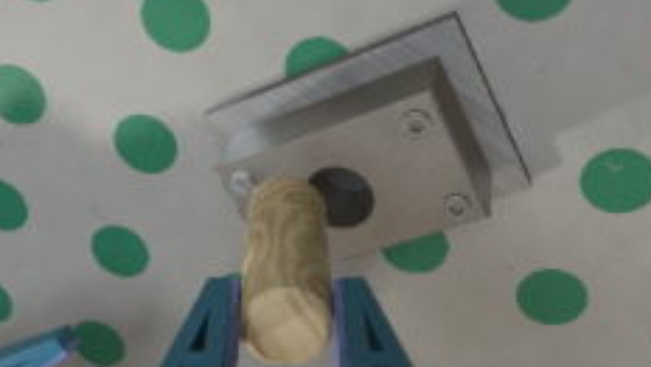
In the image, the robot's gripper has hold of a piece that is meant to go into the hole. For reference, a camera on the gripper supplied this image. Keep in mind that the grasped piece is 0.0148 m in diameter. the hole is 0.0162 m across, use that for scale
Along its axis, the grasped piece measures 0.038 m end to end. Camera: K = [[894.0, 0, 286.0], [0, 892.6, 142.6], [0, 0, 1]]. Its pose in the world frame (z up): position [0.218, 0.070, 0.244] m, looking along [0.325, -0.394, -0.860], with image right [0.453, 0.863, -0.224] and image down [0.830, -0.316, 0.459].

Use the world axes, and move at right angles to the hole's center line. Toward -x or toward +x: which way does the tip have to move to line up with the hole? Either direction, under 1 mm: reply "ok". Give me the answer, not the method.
+x

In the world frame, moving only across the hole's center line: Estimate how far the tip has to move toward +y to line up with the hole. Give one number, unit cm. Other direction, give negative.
-0.2

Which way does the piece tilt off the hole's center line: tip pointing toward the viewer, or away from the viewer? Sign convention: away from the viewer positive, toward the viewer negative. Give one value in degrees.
6

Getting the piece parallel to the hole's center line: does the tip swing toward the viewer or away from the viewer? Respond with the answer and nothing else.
Toward

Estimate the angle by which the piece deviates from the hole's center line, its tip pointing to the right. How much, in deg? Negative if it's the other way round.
-12

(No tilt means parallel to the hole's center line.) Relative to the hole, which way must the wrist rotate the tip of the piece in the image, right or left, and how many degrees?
Right, 12 degrees

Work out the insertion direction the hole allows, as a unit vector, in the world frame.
[0.00, 0.00, -1.00]

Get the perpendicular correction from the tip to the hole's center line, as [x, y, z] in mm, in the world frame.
[15.0, -1.7, 0.0]

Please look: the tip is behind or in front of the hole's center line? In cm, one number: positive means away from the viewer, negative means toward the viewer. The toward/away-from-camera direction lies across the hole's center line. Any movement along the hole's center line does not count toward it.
-1.2
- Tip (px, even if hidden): (286, 207)
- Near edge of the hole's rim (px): (350, 169)
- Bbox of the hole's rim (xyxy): [303, 166, 374, 228]
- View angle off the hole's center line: 33°
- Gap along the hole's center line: 2.8 cm
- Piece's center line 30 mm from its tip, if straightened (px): (244, 304)
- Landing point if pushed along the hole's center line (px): (315, 140)
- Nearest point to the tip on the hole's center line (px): (313, 271)
